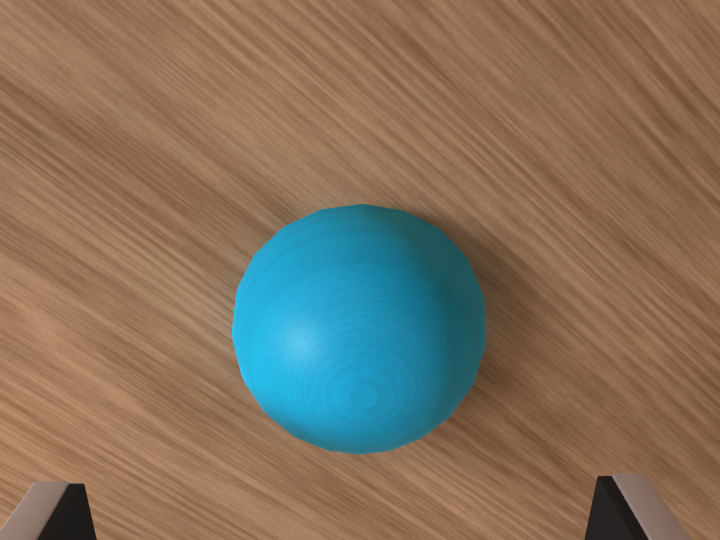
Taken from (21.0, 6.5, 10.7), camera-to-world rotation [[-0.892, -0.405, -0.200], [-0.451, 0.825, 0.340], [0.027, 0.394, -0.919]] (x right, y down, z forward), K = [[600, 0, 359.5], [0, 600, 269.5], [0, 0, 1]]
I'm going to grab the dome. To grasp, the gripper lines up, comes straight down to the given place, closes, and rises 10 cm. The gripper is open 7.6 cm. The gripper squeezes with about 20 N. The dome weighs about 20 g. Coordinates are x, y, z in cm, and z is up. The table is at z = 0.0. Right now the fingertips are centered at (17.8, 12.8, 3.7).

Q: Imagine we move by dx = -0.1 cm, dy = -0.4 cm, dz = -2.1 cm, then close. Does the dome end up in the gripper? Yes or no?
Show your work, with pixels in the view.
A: Open fingertips: (148, 412) and (562, 408)
Their height above the table: 1.6 cm
Way in: clear.
The fingers overlap it by 0.9 cm from their tips.
They meet a corner or a slope.
That's too steep for friction to hold.
Answer: No

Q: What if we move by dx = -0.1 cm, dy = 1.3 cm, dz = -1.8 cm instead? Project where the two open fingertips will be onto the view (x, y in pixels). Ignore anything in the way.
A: (112, 492) and (515, 486)

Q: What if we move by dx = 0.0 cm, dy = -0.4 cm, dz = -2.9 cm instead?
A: (155, 391) and (544, 387)

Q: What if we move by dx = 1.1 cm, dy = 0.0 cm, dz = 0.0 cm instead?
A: (21, 496) and (531, 489)
